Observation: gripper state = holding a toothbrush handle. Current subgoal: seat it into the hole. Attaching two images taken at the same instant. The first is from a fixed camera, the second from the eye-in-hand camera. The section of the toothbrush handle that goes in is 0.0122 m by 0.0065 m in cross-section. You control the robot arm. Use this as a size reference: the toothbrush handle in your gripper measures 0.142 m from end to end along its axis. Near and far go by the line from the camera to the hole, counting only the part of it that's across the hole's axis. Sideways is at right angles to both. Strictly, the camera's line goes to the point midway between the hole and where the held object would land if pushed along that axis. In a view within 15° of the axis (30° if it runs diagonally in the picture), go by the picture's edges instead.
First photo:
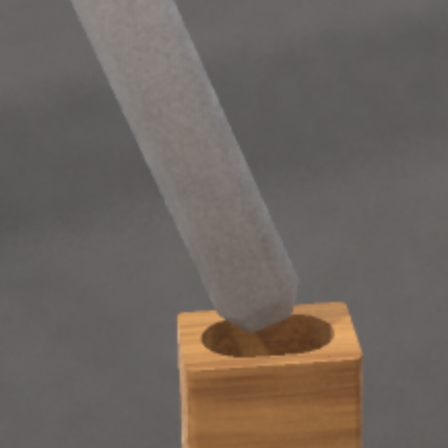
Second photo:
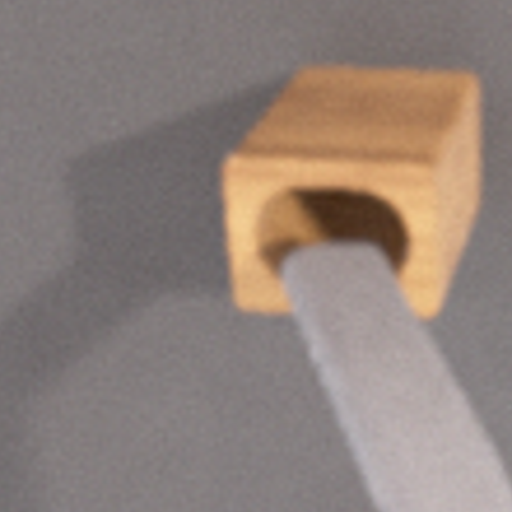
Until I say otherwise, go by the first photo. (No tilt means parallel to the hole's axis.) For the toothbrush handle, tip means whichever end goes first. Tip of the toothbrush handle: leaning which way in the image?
Right
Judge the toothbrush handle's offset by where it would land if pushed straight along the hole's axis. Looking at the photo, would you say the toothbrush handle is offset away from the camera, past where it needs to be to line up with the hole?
Yes
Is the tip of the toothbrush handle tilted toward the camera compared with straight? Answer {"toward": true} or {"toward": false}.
{"toward": false}
